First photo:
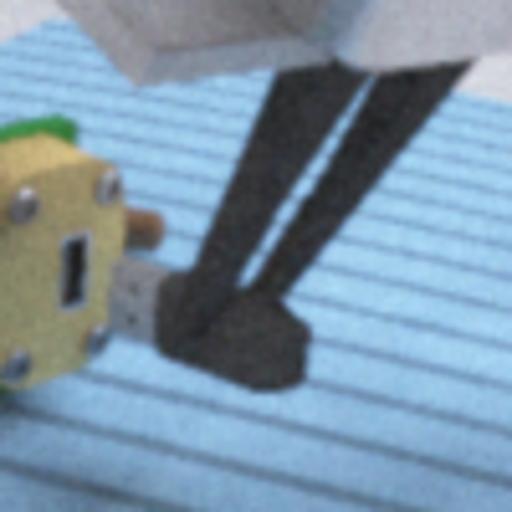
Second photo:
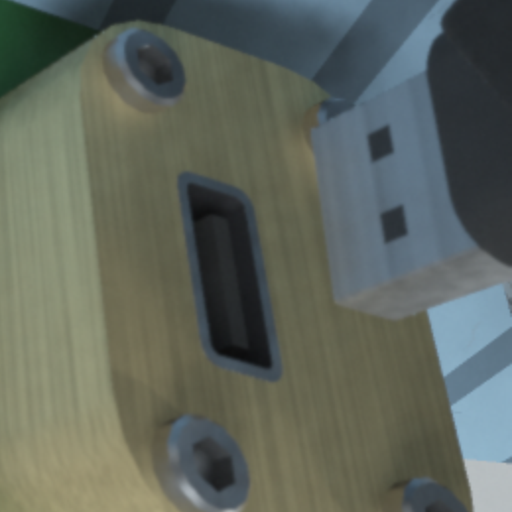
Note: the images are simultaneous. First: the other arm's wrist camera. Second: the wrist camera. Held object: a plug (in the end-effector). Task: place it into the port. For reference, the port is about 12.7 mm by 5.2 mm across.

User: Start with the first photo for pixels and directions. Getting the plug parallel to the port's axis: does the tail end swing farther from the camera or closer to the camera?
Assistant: closer

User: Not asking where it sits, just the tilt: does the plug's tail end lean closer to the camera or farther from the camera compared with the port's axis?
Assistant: farther

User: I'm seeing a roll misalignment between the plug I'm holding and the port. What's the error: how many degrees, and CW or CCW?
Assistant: 1.7° CW

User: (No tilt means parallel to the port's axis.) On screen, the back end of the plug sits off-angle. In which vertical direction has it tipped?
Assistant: Up

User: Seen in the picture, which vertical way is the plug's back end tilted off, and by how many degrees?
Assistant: Up, 5.3°

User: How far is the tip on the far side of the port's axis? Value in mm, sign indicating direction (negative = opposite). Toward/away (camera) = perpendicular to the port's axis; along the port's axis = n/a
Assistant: 0.0
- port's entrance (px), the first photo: (74, 272)
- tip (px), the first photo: (116, 292)
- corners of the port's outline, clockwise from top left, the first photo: (65, 240), (88, 234), (83, 302), (61, 309)
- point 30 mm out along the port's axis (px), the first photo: (199, 333)
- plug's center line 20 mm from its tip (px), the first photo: (210, 325)
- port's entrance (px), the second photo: (227, 273)
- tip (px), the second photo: (349, 222)
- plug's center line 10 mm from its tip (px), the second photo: (476, 167)
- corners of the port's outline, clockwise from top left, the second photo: (184, 180), (243, 199), (273, 371), (211, 353)
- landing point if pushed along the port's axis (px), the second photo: (228, 273)
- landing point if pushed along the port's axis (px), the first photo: (74, 272)
